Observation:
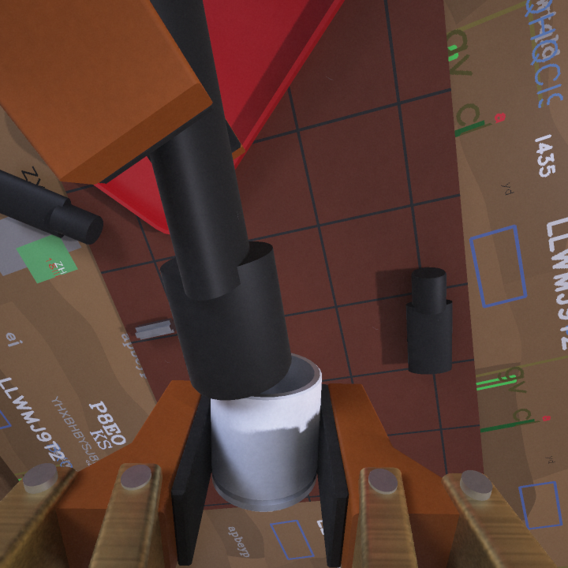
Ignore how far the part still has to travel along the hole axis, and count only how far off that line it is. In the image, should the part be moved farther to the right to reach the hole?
Yes
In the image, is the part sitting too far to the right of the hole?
No
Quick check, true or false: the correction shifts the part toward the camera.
False
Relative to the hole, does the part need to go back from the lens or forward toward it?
Back from the lens, 4.7 mm.
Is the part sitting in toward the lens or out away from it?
in
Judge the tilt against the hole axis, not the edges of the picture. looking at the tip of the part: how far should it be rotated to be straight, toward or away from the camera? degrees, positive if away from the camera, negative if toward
-6°
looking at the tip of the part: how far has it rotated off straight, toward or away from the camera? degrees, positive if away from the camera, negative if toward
+6°
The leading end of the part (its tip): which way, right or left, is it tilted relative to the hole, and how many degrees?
Right, 11°
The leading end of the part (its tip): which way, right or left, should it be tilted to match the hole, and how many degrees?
Left, 11°
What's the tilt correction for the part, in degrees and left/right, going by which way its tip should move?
11° left
